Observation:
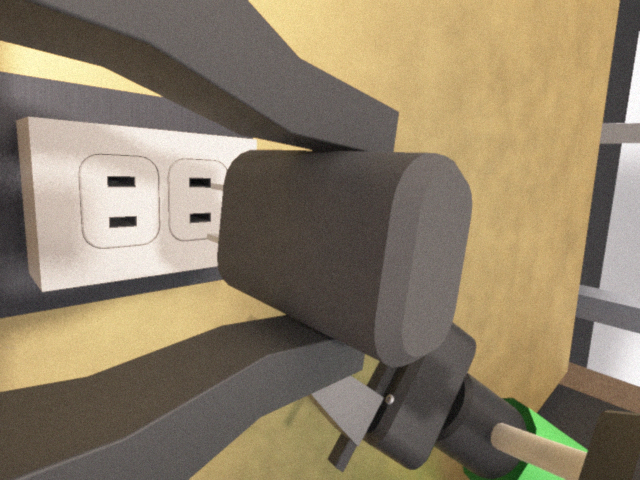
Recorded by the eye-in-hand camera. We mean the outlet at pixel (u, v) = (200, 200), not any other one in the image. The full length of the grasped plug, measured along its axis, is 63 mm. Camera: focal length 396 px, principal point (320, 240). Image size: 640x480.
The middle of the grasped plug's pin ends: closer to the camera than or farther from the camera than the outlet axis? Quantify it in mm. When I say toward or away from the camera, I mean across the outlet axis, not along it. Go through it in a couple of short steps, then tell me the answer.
Tip at (219, 211), outlet at (200, 200)
Gap along the axis ≈ 43.0 mm
Pushed straight in, it lands at (154, 196)
Its miss has a component of 45.3 px closer to the camera
Scale that way ≈ 2.8 px/mm
Offset = 45.3 / 2.8 = 16.2 mm
=> Closer, 16.2 mm
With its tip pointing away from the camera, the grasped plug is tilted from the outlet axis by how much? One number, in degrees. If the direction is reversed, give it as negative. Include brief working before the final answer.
If it were straight, the grasped plug would be seen about 30° from end-on
It's seen about 30° from end-on
Its tail end leans 30 - 30 = 0°
=> 0
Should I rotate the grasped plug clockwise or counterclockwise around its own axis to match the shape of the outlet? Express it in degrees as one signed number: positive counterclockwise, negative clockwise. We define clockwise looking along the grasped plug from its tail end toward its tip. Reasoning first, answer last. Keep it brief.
Across its tip, its midline runs from (217, 239) to (221, 184)
Matched to the outlet, that would run from (219, 238) to (219, 183)
So it's rolled about 5° clockwise
=> 5
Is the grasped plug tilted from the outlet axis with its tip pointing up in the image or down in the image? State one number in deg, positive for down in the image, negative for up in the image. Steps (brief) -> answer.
Tip at (219, 211)
50 mm back along its center line: (368, 249)
If it were straight, that would be at (370, 247)
The difference has a component of 2.2 px down in the image
At about 6.01 px/mm, that's 2.2 / 6.01 = 0.4 mm
Its tail end leans asin(0.4 / 50) = 0° that way
=> 0
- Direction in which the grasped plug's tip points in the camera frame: [-0.68, -0.18, 0.71]
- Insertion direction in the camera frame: [-0.68, -0.17, 0.71]
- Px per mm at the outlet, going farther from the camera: 2.6
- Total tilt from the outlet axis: 0 degrees
